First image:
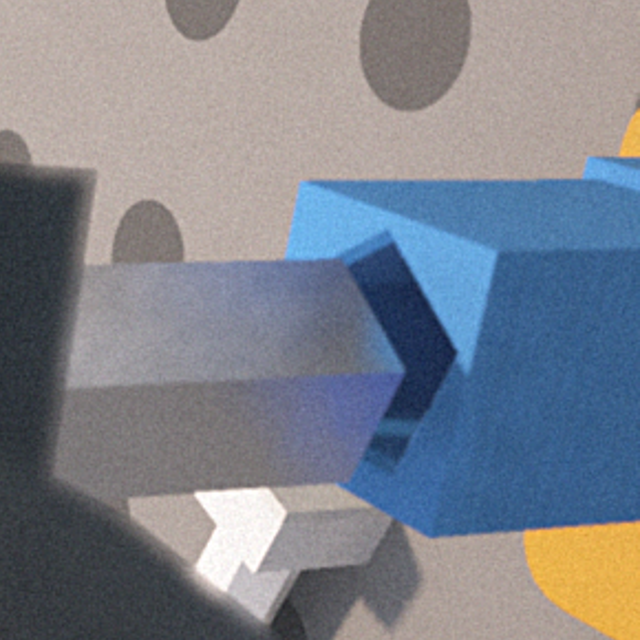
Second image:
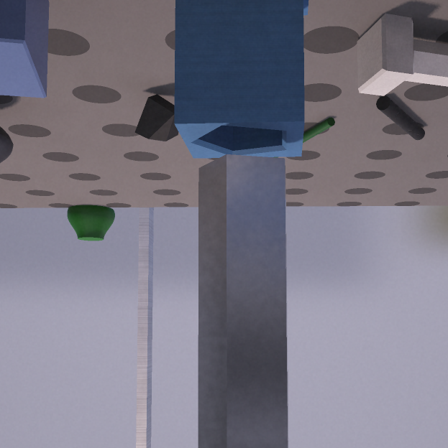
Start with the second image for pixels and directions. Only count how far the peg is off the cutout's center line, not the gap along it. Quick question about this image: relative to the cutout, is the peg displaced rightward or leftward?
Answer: It's displaced rightward.
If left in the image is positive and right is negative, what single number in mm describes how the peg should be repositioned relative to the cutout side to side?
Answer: +0.6 mm
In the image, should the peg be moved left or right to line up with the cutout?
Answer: Left
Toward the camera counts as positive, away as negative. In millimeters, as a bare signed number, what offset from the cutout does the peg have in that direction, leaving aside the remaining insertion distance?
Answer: 2.4
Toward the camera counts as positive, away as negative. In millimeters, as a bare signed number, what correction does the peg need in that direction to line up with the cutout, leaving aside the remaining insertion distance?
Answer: -2.4
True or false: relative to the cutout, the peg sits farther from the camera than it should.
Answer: False
